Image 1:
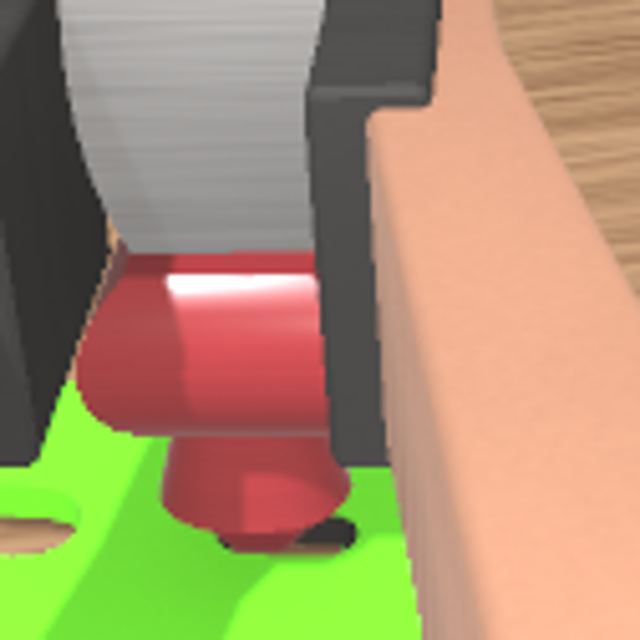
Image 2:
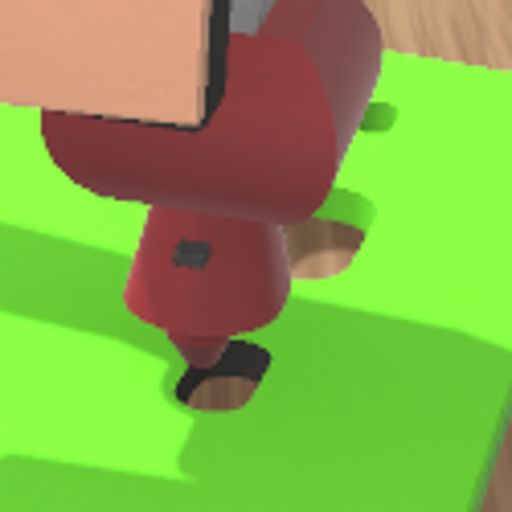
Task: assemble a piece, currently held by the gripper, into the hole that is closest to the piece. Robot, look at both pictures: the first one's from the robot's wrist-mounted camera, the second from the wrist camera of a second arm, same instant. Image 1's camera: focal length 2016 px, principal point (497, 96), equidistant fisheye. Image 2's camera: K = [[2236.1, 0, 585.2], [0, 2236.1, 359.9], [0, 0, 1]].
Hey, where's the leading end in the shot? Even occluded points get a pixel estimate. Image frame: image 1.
(261, 541)
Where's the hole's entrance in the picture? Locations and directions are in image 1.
(286, 533)
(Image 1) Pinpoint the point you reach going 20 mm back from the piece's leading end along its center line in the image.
(238, 329)
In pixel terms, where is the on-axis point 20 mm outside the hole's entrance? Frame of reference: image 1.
(265, 323)
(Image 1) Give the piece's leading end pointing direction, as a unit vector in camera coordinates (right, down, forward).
[0.03, 0.90, 0.43]
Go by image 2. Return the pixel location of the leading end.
(205, 352)
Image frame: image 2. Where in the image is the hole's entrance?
(223, 374)
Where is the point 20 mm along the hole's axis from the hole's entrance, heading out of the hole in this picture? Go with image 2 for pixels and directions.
(239, 130)
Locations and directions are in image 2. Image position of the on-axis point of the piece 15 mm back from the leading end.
(215, 172)
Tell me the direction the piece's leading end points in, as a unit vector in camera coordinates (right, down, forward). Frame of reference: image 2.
[-0.13, 0.87, 0.47]
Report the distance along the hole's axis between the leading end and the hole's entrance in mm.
1 mm
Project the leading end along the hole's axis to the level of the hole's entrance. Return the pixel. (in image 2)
(204, 359)
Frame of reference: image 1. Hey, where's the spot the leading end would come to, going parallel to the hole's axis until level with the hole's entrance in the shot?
(262, 547)
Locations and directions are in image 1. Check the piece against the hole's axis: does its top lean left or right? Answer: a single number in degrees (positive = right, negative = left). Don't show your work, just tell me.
0
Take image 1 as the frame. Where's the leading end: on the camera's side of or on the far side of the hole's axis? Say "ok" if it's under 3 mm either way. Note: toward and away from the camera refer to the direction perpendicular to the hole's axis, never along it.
ok
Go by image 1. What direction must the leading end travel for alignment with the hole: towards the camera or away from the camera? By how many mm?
2 mm away
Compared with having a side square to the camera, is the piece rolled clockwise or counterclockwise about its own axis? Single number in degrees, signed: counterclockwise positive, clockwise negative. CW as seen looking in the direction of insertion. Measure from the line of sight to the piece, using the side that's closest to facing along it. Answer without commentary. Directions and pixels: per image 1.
-10
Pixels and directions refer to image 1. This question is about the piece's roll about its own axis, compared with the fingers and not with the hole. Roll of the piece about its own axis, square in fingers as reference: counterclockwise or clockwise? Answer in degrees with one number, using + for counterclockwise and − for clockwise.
0
